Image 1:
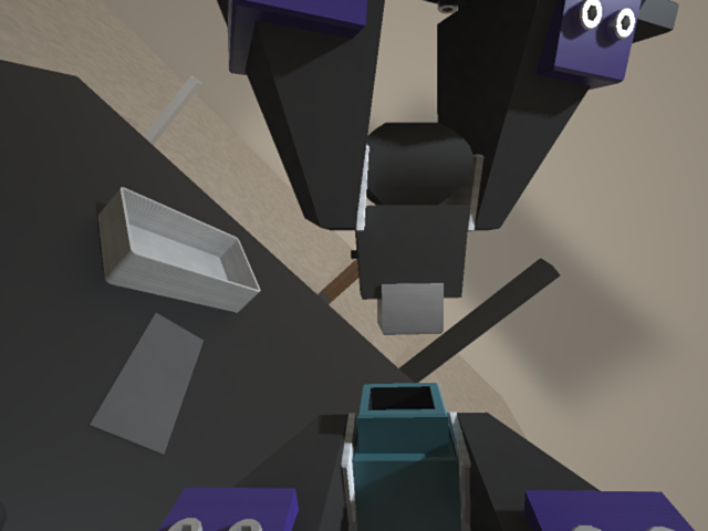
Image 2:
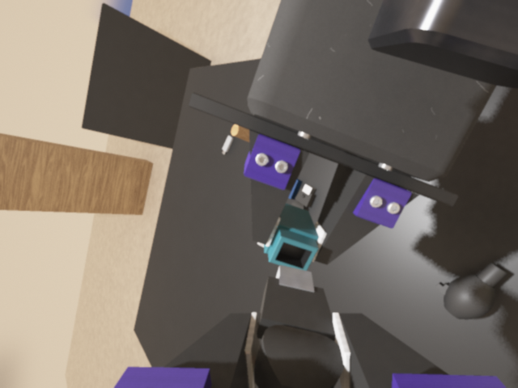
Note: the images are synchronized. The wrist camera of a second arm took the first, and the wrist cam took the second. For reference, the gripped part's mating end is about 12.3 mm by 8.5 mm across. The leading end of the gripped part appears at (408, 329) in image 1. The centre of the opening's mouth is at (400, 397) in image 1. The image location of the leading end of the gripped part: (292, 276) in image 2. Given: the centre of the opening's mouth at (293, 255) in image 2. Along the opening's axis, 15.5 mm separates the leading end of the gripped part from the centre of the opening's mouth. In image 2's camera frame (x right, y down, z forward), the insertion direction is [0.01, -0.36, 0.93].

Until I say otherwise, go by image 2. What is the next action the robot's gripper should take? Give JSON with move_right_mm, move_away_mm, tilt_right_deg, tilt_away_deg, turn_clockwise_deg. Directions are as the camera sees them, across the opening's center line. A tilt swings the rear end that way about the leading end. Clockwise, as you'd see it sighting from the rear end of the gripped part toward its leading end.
{"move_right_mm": 1.9, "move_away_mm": 1.7, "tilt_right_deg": 5, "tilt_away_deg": -1, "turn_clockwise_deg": 9}

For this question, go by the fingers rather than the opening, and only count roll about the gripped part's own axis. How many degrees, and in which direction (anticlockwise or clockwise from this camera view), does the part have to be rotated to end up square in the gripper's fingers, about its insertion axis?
17.2°, anticlockwise

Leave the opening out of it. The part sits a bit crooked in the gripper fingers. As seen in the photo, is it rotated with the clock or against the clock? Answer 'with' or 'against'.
with

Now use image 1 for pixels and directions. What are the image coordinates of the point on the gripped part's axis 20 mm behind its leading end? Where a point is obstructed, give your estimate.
(408, 234)

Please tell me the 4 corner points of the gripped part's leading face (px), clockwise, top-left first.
(378, 325), (430, 324), (441, 333), (383, 335)

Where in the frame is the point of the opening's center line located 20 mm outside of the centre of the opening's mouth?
(395, 308)

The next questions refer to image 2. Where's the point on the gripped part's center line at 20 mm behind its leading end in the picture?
(294, 320)

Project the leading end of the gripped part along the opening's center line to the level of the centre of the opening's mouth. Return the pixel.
(288, 253)

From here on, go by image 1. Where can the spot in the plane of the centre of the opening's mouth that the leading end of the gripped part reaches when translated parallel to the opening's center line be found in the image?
(412, 398)

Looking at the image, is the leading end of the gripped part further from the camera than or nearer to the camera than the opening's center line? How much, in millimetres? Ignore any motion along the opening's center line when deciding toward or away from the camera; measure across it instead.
Nearer, 0.4 mm
